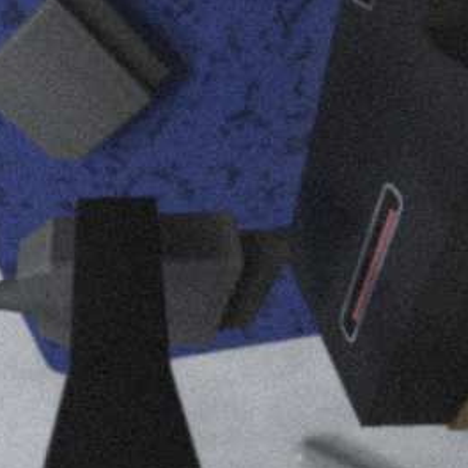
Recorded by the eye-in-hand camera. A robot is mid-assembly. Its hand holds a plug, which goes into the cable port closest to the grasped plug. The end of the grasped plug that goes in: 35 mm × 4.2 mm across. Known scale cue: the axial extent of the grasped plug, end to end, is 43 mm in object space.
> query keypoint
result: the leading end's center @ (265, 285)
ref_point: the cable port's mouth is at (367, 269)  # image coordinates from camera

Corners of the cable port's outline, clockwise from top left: (387, 184), (401, 201), (350, 341), (341, 322)
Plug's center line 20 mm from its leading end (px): (157, 289)
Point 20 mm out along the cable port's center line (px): (264, 271)
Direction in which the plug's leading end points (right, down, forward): [1.00, -0.03, 0.01]
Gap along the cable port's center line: 20.9 mm
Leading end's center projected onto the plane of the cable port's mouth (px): (378, 282)
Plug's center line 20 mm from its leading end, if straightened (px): (157, 288)
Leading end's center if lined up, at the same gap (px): (259, 271)
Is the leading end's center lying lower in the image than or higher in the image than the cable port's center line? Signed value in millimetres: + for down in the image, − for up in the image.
2.5
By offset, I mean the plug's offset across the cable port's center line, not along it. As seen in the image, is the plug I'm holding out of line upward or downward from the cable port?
downward
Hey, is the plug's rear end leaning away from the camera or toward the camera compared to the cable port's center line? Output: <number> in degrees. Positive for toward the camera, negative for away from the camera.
0.0
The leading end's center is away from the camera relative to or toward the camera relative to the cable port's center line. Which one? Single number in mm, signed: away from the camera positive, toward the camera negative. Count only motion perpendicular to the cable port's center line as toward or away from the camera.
-3.5
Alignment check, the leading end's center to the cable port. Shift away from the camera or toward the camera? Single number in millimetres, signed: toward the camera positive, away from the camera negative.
-3.5
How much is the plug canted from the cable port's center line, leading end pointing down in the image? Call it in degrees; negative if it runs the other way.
-0.6
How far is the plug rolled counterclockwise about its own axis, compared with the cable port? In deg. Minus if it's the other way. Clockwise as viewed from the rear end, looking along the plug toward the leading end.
-20.5
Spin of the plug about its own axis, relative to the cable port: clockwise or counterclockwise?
Clockwise
